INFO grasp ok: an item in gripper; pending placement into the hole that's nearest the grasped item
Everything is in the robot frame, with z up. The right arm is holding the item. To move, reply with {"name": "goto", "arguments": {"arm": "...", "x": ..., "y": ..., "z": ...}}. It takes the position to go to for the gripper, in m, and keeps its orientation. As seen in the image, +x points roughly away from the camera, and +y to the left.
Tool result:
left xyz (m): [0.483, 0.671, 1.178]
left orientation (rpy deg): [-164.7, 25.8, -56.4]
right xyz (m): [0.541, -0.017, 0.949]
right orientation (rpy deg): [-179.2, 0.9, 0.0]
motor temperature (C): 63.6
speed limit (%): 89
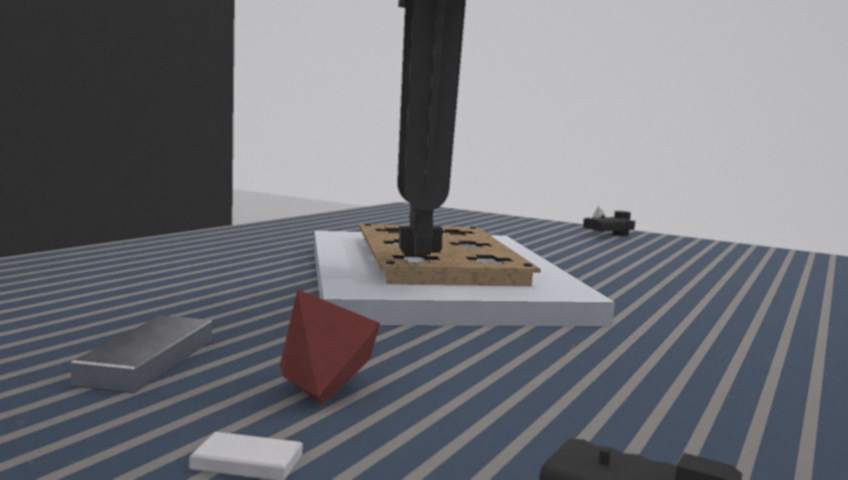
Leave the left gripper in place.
{"name": "goto", "arguments": {"arm": "left", "x": 0.483, "y": 0.671, "z": 1.178}}
